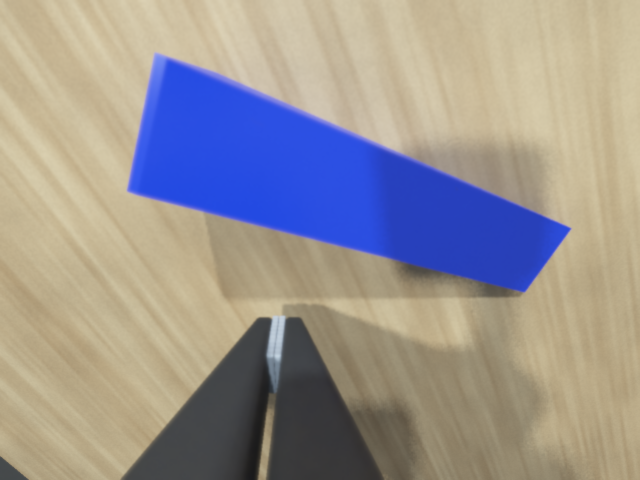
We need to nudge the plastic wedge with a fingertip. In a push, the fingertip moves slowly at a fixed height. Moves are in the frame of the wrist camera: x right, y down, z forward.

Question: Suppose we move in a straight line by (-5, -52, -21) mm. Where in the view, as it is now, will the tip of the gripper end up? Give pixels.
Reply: (250, 153)

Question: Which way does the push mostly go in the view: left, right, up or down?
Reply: up

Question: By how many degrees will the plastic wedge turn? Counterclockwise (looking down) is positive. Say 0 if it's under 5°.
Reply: -20

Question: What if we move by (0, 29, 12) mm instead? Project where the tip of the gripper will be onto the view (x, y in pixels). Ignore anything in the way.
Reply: (284, 405)

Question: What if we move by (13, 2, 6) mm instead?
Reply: (321, 335)
